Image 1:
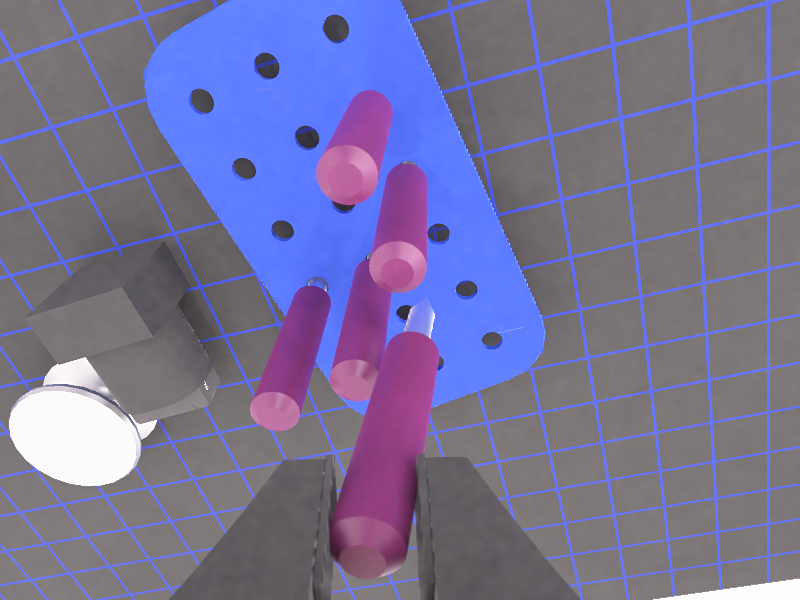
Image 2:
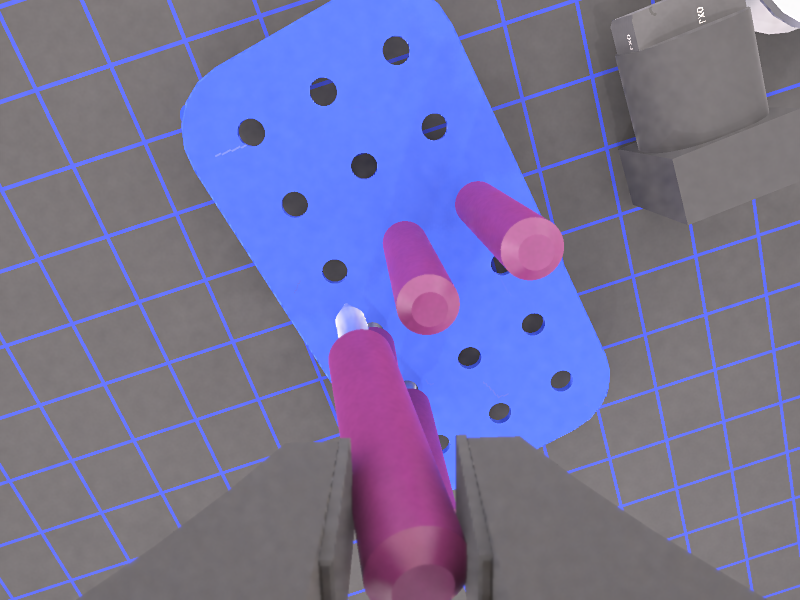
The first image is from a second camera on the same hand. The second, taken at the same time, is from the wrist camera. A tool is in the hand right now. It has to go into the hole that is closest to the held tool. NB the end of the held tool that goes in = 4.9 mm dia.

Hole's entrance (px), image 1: (438, 234)
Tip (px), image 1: (425, 298)
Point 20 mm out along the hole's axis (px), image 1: (439, 271)
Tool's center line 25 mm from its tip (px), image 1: (409, 365)
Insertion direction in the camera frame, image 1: [0.02, -0.48, 0.88]
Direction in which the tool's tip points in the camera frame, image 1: [0.12, -0.44, 0.89]
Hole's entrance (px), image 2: (334, 271)
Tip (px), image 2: (346, 305)
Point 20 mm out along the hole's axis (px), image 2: (332, 299)
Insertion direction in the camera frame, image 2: [-0.09, -0.30, 0.95]
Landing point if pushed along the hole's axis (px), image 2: (347, 264)
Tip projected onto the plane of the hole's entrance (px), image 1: (426, 239)
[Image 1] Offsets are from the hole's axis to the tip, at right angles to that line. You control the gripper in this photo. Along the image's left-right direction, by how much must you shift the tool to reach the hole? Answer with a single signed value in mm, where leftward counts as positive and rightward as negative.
-3 mm
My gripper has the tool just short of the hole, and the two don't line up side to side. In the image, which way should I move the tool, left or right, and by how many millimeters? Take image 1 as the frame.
Right, 3 mm
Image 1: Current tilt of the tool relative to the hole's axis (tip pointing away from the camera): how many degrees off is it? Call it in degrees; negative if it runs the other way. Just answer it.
3
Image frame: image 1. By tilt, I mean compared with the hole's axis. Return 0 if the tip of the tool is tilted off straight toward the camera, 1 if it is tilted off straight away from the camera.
1
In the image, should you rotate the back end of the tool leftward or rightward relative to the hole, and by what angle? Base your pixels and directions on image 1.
Rightward, 6°
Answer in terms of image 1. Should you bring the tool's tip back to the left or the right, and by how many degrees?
The left, 6°
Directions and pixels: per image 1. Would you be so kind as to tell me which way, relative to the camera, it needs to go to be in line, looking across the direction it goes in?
Toward the camera
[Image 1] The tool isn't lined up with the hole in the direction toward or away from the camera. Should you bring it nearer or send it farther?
Nearer
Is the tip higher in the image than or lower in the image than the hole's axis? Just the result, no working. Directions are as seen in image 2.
Higher
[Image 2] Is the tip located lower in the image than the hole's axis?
No
